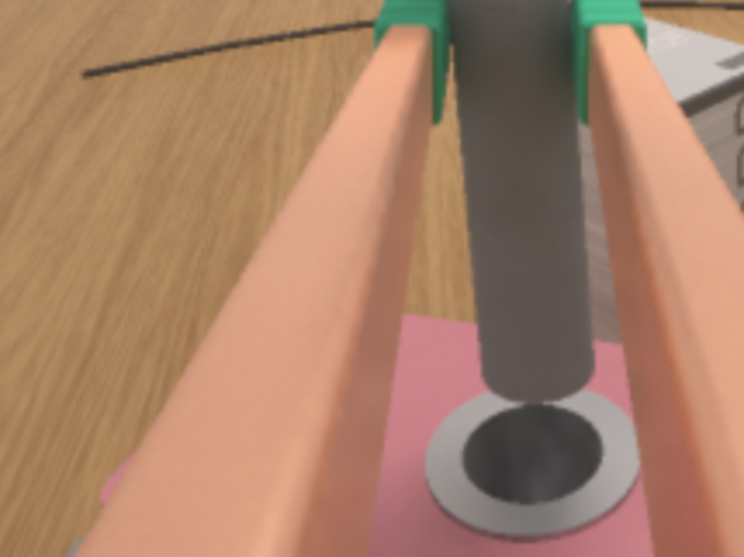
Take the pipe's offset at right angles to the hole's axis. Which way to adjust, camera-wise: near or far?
Near.
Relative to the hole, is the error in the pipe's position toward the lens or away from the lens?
Away from the lens
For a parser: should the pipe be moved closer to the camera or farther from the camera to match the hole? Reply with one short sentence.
It should be moved closer to the camera.
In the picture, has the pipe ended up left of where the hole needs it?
No
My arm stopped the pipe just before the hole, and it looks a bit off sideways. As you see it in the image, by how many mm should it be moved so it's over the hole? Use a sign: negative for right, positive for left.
+2 mm
